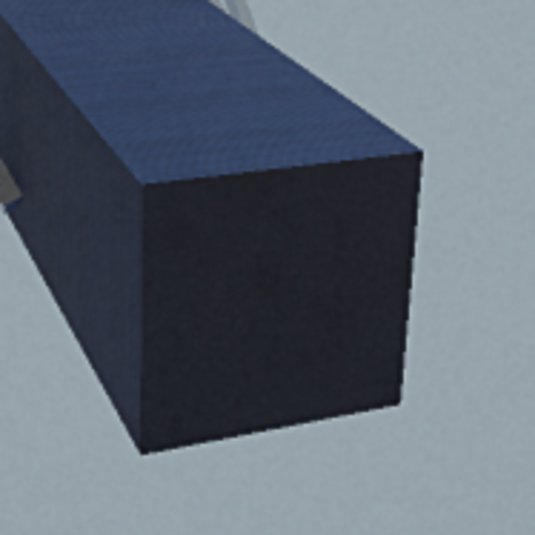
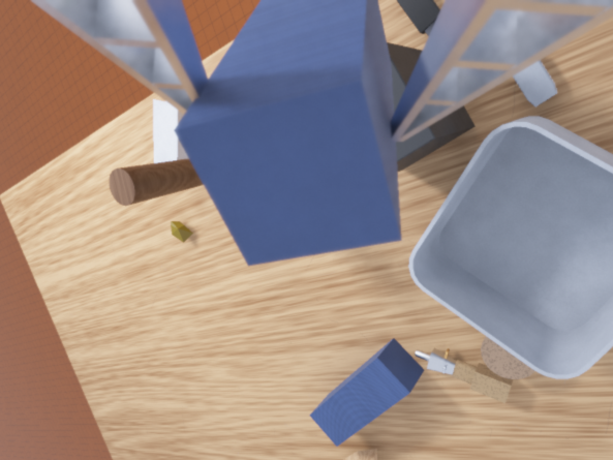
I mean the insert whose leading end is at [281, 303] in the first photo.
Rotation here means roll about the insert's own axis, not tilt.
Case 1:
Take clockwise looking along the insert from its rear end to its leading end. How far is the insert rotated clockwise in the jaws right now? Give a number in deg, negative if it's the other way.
-21
